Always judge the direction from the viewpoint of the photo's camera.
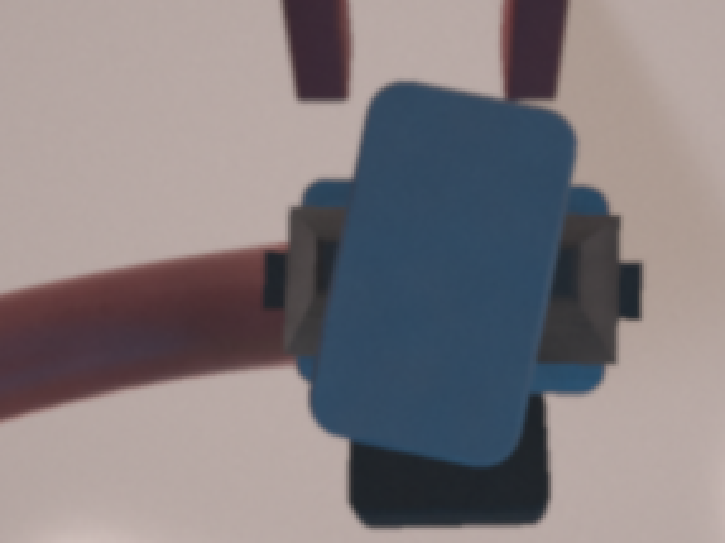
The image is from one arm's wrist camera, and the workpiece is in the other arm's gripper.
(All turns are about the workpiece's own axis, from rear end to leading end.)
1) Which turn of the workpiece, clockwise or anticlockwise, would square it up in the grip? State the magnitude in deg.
anticlockwise, 9.8°

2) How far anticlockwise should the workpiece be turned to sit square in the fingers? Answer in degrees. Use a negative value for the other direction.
9.8

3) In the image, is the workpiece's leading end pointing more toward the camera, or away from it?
toward
